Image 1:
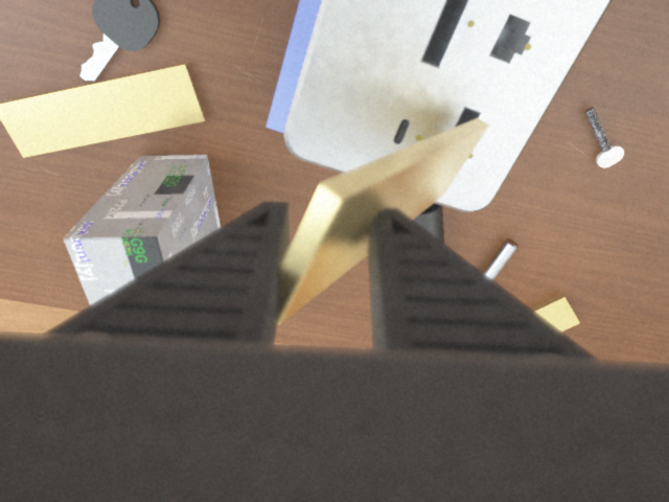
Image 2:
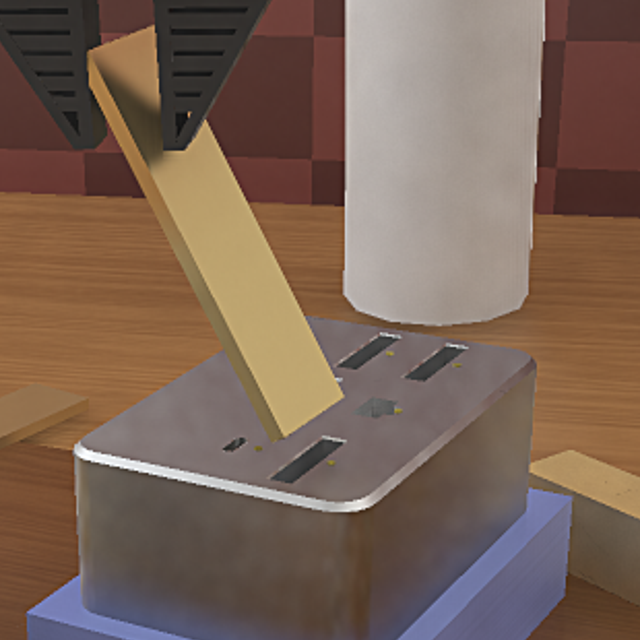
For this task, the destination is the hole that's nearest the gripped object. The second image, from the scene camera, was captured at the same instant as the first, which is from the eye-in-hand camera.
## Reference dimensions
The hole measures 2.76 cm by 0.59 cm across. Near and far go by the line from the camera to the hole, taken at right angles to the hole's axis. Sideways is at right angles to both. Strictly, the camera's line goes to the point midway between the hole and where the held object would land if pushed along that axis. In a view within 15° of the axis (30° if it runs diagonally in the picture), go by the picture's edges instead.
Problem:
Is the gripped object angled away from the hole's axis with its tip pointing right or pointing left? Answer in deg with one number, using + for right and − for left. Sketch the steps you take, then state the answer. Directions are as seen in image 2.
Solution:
Tip at (308, 420)
50 mm back along its center line: (209, 223)
If it were straight, that would be at (311, 205)
The difference has a component of 103.0 px left
At about 4.51 px/mm, that's 103.0 / 4.51 = 22.8 mm
Its back end leans asin(22.8 / 50) = 27° that way, so its tip points right
Final answer: 27
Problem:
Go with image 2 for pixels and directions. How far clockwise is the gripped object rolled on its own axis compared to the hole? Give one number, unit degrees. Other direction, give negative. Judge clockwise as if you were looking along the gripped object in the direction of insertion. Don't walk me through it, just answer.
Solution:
5
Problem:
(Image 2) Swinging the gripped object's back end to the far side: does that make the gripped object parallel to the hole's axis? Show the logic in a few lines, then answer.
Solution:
If it were straight, the gripped object would be seen about 68° from end-on
It's seen about 84° from end-on
Its back end leans 84 - 68 = 16° to the far side, so its tip points to the near side
Final answer: No
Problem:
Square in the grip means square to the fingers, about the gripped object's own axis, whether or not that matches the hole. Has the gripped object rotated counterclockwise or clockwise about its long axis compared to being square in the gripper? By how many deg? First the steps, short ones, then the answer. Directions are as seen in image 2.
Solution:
Across its tip, its midline runs from (302, 422) to (315, 417)
Square in the fingers, that would run from (300, 423) to (316, 416)
So it's rolled about 24° clockwise
Final answer: Clockwise, 24°
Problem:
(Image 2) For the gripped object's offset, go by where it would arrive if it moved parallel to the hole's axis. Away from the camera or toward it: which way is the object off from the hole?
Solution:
away
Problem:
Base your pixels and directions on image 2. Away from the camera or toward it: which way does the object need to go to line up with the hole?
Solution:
toward
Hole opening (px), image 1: (453, 150)
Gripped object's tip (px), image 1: (460, 157)
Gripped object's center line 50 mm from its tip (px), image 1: (404, 193)
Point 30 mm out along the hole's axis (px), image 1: (476, 188)
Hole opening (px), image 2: (307, 459)
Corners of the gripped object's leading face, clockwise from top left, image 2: (271, 443), (331, 402), (344, 397), (284, 438)
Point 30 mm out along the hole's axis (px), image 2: (308, 335)
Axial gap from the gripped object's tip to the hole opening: 9.4 mm
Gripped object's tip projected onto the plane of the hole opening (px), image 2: (308, 457)
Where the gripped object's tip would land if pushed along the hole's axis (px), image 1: (454, 147)
